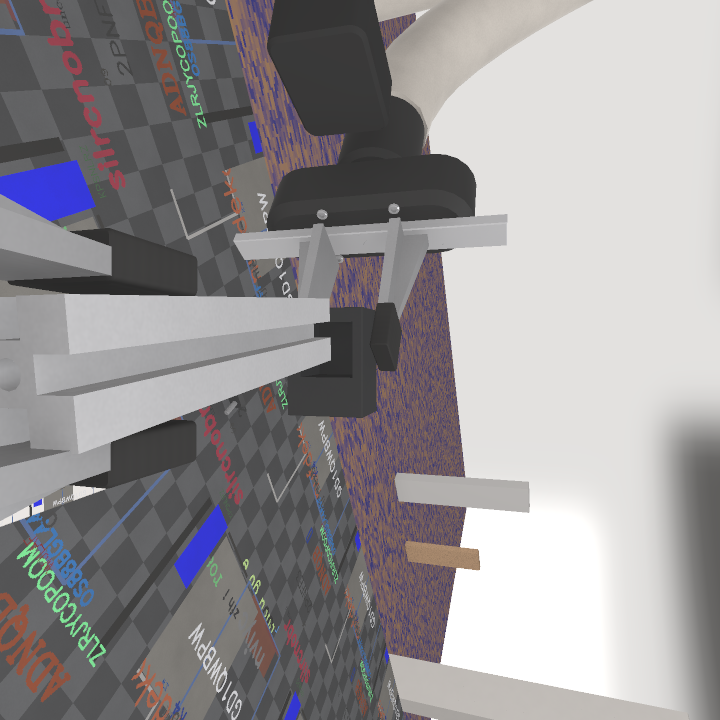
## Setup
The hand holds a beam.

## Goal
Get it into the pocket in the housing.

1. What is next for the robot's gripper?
Swing the beam's rear end 5° toward the top of the picture, pivoting on its leading end. Move the beam 7 mm toward the bottom of the picture and 1 mm toward the viewer. Then push it straight in.
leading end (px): [301, 329]
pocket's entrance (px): [326, 349]
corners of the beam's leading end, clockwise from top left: [271, 300], [329, 298], [331, 360], [274, 359]
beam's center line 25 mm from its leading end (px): [269, 334]
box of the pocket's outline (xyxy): [300, 321, 352, 377]
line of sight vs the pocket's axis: 20°
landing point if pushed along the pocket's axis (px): [324, 331]
